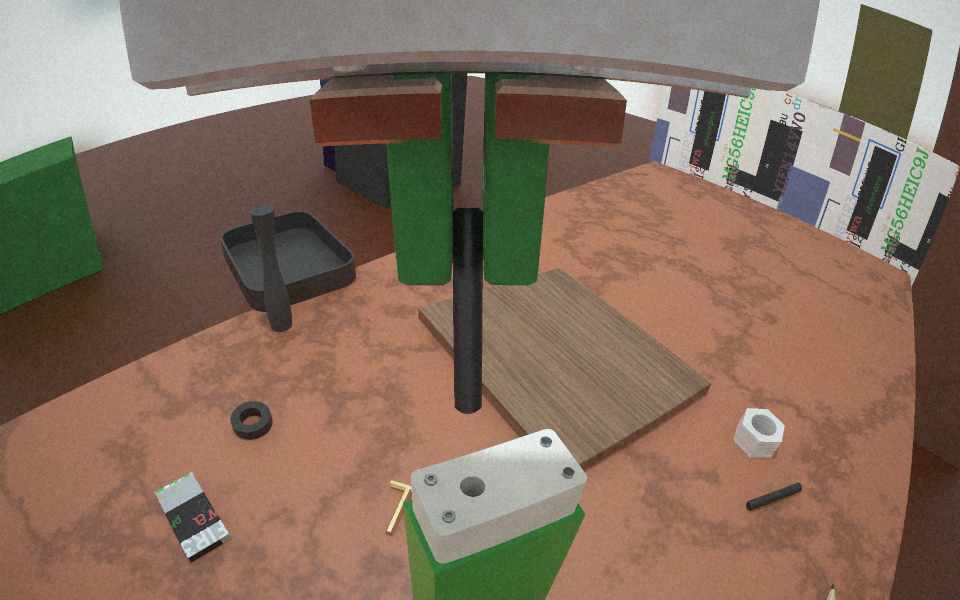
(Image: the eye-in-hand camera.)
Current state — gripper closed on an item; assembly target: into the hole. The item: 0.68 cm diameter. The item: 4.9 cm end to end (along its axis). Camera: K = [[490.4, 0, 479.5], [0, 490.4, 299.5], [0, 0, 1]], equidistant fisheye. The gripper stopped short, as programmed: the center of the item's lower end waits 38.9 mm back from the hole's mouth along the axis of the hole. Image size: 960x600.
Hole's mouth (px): [472, 486]
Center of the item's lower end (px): [468, 409]
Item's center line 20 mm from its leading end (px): [467, 333]
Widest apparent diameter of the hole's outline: 25 px
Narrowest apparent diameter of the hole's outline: 20 px
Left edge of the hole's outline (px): [460, 485]
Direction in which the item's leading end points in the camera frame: [-0.01, 0.96, 0.26]
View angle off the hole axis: 34.4 degrees
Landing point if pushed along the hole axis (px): [461, 495]
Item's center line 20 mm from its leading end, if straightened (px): [472, 347]

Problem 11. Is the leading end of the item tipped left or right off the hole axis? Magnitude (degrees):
4.4 degrees right

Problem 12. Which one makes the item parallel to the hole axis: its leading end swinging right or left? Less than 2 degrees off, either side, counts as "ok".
Left

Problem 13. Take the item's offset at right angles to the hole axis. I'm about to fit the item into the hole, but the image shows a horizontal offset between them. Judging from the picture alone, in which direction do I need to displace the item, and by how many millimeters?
Right, 3.1 mm.

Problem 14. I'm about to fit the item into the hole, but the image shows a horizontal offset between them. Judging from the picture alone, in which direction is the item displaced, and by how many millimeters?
Left, 3.1 mm.

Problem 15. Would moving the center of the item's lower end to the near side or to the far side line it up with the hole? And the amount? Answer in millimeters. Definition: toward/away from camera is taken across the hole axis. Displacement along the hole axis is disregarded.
3.8 mm to the far side

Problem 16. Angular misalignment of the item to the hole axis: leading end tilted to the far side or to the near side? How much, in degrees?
18.6 degrees to the near side
